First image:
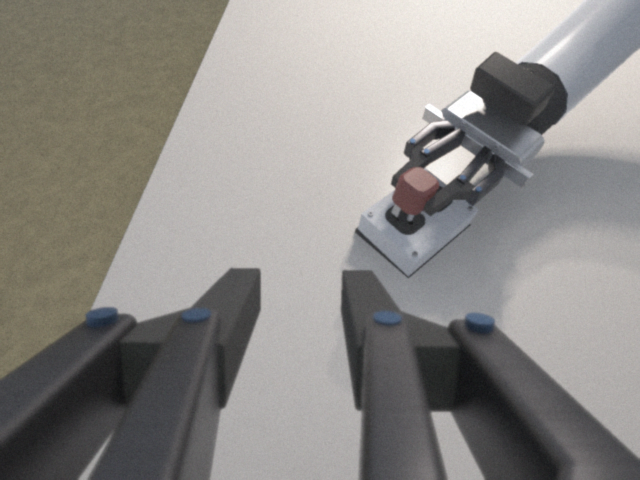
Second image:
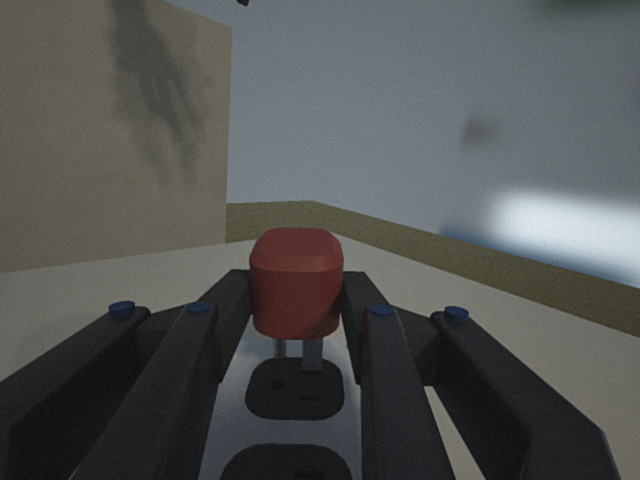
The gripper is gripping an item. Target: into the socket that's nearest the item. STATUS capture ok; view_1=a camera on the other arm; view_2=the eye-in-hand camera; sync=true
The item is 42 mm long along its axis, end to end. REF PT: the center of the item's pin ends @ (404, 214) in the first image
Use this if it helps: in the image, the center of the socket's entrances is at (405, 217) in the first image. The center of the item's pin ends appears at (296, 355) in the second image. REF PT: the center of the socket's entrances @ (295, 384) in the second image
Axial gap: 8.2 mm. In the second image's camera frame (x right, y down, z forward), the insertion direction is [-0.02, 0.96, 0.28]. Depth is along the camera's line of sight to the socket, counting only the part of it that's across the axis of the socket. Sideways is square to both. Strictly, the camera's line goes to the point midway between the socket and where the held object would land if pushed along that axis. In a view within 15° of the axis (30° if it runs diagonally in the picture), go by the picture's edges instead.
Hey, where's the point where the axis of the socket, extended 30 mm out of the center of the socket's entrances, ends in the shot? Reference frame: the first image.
(413, 196)

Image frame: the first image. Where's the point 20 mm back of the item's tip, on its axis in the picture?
(411, 198)

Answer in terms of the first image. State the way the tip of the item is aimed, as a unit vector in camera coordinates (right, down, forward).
[-0.12, 0.59, 0.80]

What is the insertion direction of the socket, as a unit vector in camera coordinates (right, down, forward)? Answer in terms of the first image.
[-0.05, 0.53, 0.85]

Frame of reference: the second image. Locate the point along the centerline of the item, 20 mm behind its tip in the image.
(297, 305)

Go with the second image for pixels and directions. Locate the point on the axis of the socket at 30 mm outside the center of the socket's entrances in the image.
(296, 303)

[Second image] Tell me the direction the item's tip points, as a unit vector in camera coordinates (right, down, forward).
[-0.03, 0.92, 0.38]

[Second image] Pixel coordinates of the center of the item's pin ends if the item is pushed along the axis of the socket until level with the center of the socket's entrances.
(296, 375)

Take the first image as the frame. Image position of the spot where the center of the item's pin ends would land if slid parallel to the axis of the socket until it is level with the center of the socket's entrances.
(401, 220)

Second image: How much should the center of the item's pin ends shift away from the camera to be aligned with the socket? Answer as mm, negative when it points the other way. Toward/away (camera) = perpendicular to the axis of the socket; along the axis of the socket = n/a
-4

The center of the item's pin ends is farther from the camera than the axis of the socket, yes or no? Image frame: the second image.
yes

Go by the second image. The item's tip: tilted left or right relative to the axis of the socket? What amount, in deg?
0.0°

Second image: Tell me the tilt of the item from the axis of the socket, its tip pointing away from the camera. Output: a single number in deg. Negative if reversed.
6.2
